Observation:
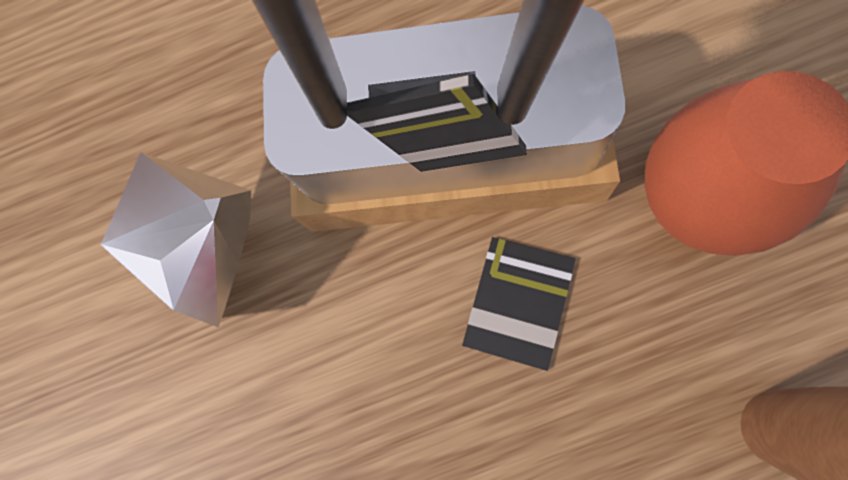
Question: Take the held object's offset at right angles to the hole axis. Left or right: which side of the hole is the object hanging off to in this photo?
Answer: right
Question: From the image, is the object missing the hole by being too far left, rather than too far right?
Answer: No
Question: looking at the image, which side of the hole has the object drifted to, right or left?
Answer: right
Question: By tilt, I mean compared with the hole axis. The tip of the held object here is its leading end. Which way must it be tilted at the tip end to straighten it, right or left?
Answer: left
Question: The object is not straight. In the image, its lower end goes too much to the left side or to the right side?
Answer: right
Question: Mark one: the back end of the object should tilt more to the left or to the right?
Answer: right
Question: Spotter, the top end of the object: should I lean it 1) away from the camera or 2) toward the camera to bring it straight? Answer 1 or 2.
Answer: 2
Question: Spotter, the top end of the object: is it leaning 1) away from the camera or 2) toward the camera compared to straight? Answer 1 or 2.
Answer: 1
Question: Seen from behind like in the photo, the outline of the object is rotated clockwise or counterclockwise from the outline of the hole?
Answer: clockwise
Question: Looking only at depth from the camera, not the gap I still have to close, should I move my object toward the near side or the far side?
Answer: Toward the far side.
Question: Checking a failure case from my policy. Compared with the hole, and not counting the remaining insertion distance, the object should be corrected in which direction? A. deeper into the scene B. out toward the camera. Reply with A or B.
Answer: A
